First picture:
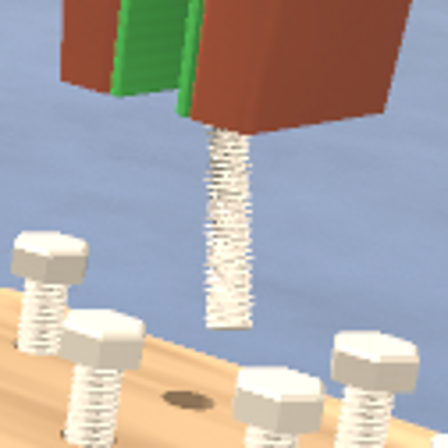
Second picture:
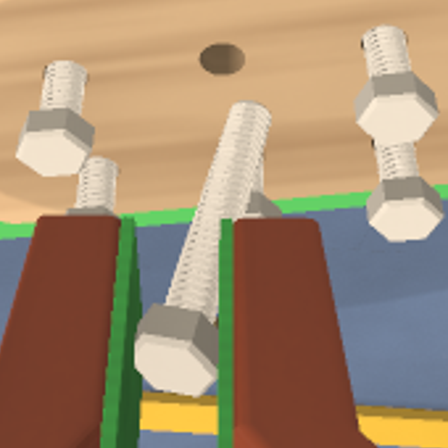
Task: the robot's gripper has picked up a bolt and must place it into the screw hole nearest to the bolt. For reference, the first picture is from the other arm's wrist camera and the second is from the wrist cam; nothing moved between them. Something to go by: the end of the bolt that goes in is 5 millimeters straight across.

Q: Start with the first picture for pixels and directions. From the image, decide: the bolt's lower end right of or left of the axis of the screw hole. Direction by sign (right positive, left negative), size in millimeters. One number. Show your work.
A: Tip at (228, 328), screw hole at (188, 400)
Gap along the axis ≈ 9.0 mm
Pushed straight in, it lands at (215, 409)
Its miss has a component of 28.0 px right
Scale that way ≈ 9.86 px/mm
Offset = 28.0 / 9.86 = 2.8 mm
=> 2.8
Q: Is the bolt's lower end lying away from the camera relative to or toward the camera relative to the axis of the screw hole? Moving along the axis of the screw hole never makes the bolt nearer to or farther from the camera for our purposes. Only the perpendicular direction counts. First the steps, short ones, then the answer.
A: The first picture: tip at (228, 328), screw hole at (188, 400)
The second picture: tip at (251, 114), screw hole at (222, 59)
Let g be the gap along the axis, d the offset away from the first picture's camera, and s the offset to the right in the first picture
s ≈ 2.8 mm
In the first picture it looks 7.9 mm out along the axis: 0.94 g + 0.33 d = 7.9
In the second picture it looks 6.2 mm out along the axis: 0.72 g - 0.55 d - 0.42 s = 6.2
Solving: g = 9.0 mm, d = -1.7 mm
=> toward
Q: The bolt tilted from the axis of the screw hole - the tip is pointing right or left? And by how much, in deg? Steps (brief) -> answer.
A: Tip at (228, 328)
20 mm back along its center line: (228, 132)
If it were straight, that would be at (259, 139)
The difference has a component of 32.0 px left
At about 10.2 px/mm, that's 32.0 / 10.2 = 3.1 mm
Its tail end leans asin(3.1 / 20) = 9° that way, so its tip points right
=> right, 9°
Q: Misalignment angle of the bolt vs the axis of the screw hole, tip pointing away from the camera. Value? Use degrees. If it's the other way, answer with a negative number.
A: -12
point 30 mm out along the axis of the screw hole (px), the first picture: (232, 121)
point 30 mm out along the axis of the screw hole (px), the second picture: (223, 284)
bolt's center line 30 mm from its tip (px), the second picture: (177, 349)
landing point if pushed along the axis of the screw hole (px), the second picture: (249, 56)
